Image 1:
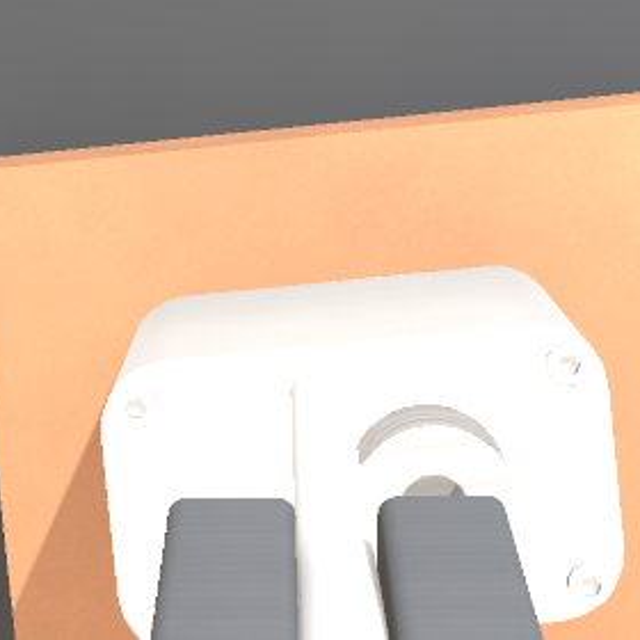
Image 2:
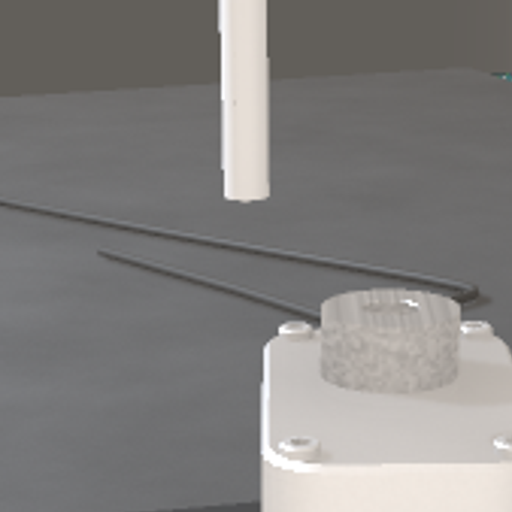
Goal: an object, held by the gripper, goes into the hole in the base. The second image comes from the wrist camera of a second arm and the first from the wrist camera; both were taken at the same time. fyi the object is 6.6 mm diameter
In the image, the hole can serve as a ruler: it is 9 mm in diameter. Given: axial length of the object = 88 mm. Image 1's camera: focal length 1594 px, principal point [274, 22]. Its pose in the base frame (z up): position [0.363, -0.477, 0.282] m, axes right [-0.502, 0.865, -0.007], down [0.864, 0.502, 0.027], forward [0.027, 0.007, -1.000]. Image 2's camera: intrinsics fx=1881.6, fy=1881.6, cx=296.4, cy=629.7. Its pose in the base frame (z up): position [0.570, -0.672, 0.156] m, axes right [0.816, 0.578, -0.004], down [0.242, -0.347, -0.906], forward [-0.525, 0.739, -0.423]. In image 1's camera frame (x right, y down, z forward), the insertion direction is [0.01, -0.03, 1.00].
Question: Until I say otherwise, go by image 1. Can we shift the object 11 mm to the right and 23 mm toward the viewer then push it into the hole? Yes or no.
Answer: No. That move goes the wrong way. Shift the object 11 mm to the right and 23 mm away from the viewer. Then slide it straight in.
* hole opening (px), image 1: [434, 510]
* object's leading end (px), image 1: [318, 391]
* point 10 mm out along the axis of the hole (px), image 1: [442, 537]
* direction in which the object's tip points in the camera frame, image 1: [0.00, -0.02, 1.00]
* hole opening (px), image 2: [390, 307]
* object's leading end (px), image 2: [246, 196]
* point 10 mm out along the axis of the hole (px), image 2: [391, 244]
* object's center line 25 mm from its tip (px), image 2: [243, 18]
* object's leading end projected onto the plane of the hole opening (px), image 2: [248, 332]
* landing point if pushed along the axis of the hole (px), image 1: [315, 351]

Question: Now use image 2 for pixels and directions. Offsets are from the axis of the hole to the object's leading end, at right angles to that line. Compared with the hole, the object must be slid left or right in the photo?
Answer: Right
